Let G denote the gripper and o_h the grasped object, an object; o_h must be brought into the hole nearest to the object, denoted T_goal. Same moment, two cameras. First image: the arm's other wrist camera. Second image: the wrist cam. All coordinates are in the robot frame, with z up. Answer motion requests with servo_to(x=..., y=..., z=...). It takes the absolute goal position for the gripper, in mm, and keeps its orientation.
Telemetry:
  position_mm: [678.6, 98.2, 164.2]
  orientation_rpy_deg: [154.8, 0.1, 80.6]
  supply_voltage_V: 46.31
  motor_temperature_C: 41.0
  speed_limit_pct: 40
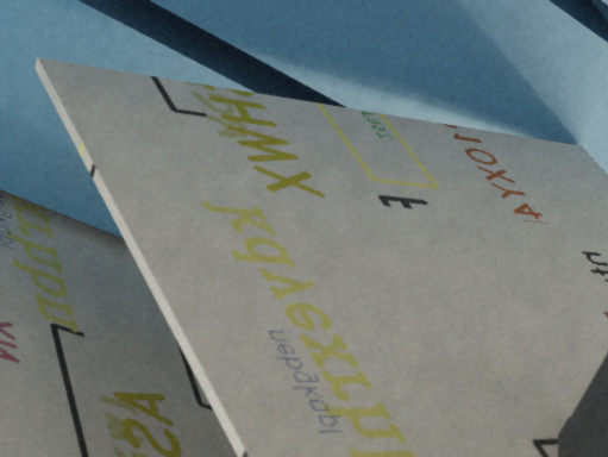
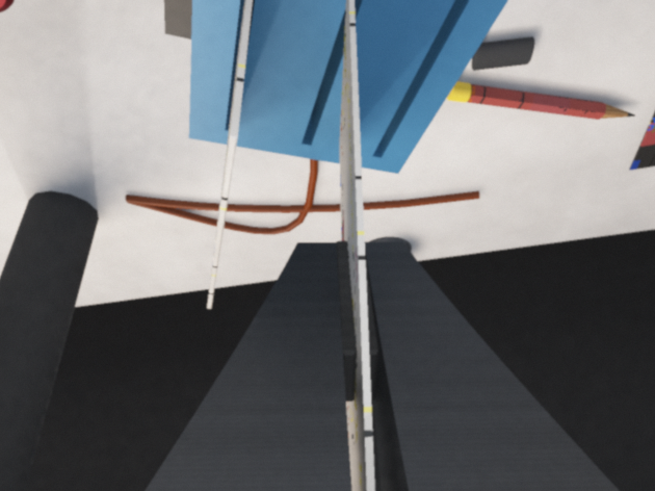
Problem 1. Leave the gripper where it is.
servo_to(x=678.6, y=98.2, z=164.2)
